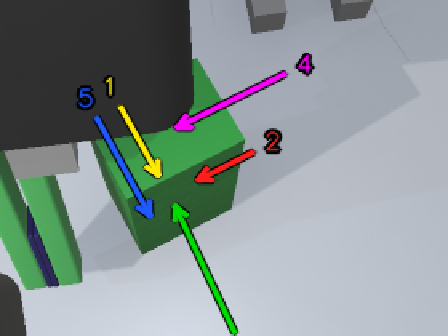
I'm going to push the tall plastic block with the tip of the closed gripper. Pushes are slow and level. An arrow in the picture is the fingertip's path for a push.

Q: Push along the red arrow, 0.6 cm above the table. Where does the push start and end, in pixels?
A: From (252, 152) to (198, 180)

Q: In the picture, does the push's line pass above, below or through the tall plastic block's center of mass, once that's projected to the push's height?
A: Through it

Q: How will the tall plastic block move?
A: It slides along with almost no turn.
